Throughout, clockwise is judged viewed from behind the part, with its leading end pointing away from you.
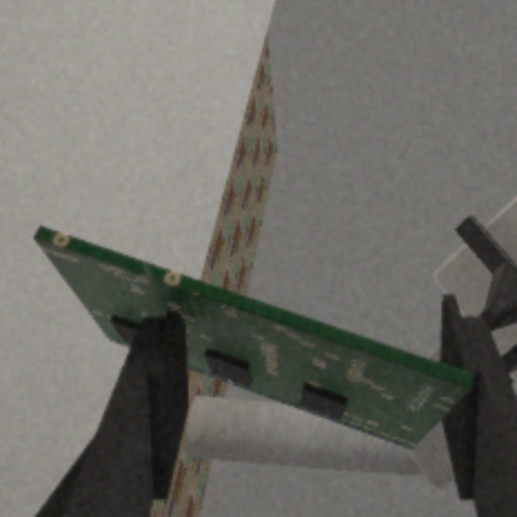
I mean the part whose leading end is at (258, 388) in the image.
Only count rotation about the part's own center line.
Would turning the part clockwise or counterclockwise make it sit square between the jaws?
Counterclockwise
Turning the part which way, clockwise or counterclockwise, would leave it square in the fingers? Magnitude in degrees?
Counterclockwise, 18°
